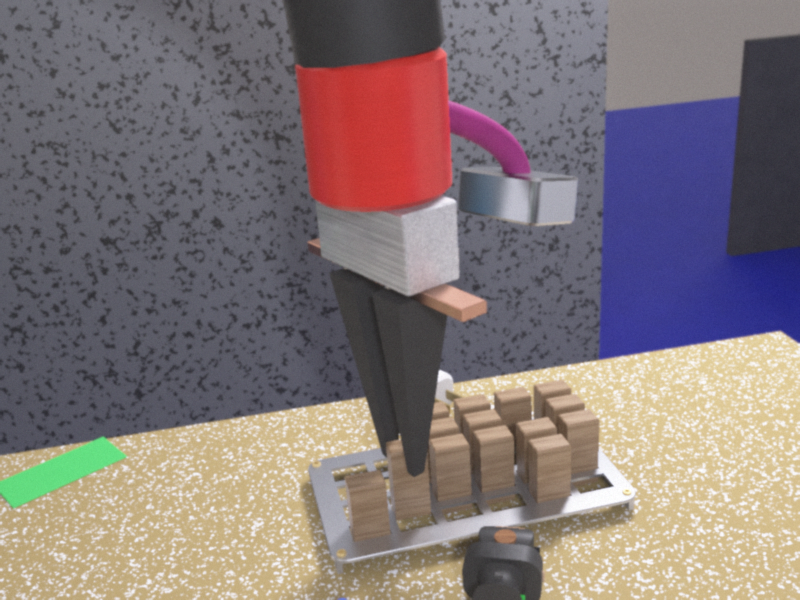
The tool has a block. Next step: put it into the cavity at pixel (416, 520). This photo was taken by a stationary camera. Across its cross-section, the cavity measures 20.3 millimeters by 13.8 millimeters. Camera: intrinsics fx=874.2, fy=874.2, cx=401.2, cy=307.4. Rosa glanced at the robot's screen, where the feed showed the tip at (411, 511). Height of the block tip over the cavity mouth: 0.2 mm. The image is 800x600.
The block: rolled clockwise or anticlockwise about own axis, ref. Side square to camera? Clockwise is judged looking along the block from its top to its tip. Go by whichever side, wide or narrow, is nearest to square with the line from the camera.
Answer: Anticlockwise
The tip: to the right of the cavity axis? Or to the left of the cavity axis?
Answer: Left
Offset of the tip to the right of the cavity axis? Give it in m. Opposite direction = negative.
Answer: -0.002
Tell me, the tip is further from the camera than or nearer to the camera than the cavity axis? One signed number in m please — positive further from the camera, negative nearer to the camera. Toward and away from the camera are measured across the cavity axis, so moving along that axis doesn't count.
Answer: +0.008
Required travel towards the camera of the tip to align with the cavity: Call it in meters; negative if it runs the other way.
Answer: +0.008
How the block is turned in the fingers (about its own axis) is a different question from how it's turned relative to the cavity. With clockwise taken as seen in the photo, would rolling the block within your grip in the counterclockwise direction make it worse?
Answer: No
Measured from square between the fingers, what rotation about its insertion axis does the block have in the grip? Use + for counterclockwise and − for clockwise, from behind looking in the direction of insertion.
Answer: -24.2°
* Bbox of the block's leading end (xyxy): [393, 502, 429, 520]
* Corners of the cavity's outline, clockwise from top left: (394, 516), (431, 508), (438, 524), (400, 532)
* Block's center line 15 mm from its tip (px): (409, 487)
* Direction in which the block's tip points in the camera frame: [0.07, 0.91, 0.40]
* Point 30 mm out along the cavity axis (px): (412, 472)
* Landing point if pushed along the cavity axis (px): (411, 511)
